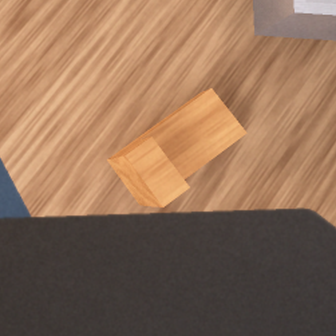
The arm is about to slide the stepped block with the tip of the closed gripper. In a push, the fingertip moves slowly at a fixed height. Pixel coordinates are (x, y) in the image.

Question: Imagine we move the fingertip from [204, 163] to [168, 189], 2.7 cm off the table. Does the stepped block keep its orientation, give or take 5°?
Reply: No.
